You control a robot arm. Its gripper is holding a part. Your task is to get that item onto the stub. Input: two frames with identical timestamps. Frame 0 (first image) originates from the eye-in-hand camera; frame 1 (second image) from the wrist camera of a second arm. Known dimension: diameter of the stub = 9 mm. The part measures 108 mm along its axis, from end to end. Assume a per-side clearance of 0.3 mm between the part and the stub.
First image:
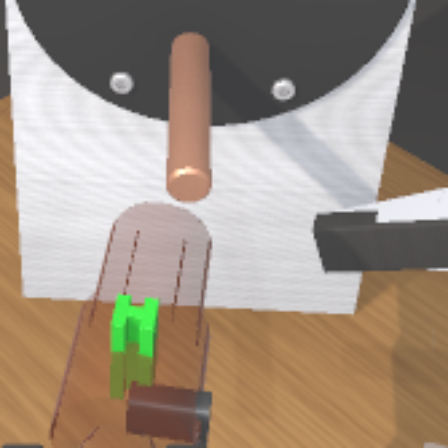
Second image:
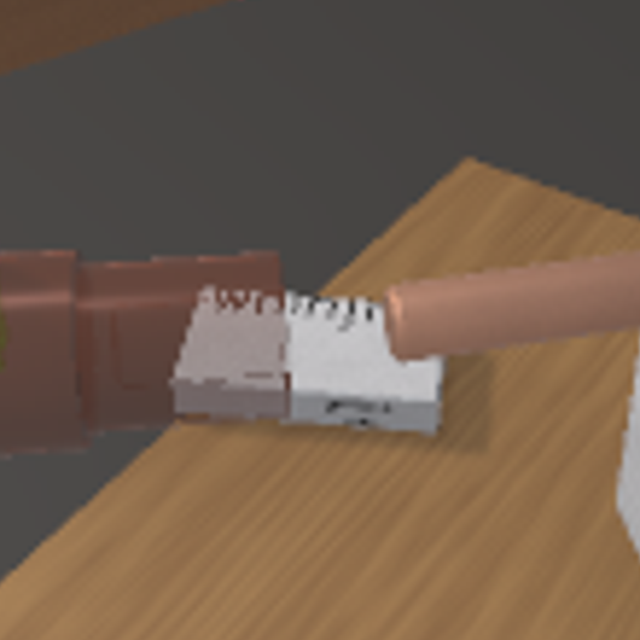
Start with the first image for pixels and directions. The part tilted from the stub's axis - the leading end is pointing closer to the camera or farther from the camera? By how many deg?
0.3° farther

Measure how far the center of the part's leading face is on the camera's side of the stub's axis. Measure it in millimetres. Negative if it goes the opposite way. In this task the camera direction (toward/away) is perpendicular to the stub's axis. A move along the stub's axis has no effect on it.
-3.5

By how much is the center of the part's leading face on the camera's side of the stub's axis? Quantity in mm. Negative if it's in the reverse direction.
-3.5

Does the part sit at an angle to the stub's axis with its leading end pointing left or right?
right

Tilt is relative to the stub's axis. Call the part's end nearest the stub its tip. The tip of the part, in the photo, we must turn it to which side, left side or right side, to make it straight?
left
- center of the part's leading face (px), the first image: (160, 240)
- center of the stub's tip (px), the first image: (188, 188)
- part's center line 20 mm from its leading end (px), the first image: (146, 317)
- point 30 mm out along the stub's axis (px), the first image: (187, 299)
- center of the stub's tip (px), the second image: (389, 324)
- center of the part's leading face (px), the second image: (284, 334)
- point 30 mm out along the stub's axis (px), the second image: (124, 362)
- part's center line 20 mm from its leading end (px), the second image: (111, 346)
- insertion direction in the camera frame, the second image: [0.98, -0.13, 0.18]
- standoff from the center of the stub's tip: 11.4 mm
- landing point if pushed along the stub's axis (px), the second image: (379, 321)
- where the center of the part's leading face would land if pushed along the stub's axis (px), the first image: (162, 200)

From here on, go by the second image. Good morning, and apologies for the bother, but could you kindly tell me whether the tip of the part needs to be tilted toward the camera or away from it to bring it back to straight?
Away

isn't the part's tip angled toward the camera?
yes
